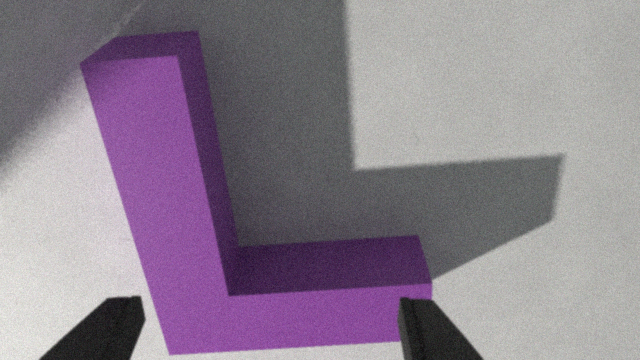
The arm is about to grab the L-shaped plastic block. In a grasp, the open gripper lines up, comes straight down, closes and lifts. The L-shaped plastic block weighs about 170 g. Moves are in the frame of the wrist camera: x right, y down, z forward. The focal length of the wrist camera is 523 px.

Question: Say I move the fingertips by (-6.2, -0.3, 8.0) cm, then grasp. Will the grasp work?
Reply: No
